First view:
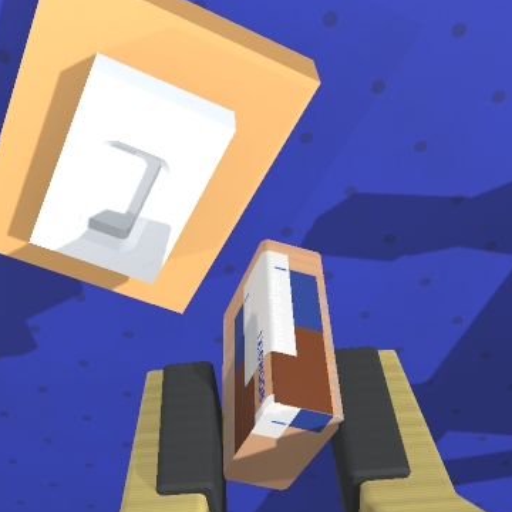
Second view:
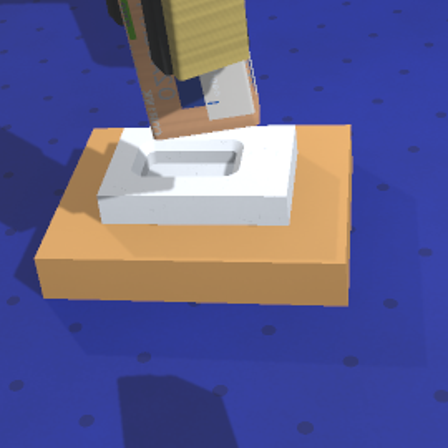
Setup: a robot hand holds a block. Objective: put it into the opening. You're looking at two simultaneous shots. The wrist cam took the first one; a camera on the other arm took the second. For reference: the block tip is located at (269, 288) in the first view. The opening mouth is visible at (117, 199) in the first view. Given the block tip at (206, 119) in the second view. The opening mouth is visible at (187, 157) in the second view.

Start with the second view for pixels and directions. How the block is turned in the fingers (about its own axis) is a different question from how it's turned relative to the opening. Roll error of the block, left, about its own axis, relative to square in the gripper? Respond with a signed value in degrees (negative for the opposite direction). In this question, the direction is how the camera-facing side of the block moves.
25
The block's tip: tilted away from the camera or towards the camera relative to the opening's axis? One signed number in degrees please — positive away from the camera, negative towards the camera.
-1
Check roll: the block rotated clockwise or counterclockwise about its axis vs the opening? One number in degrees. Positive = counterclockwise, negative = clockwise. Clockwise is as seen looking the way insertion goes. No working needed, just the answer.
7
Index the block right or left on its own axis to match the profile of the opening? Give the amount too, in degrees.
7 degrees left
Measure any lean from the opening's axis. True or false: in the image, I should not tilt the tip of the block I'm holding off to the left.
False
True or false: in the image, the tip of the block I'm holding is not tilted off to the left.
True
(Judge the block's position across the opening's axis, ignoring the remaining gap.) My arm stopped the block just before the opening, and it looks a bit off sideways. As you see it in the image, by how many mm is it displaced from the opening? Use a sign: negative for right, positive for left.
-4.9 mm
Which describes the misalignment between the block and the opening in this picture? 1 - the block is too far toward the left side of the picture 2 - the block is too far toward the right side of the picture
2
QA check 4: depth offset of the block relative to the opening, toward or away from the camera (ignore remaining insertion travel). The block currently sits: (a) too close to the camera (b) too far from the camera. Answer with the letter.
a
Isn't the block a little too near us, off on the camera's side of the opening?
Yes
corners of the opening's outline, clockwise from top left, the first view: (108, 146), (163, 167), (125, 246), (75, 228)
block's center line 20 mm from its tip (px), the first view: (275, 387)
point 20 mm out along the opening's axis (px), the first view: (105, 263)
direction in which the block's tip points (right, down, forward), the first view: [0.03, -0.69, 0.72]
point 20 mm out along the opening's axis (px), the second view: (176, 79)
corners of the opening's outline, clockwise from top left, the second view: (147, 144), (236, 143), (230, 171), (138, 171)
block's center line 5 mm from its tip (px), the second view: (201, 96)
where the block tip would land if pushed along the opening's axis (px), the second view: (221, 229)
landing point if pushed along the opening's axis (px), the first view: (259, 202)
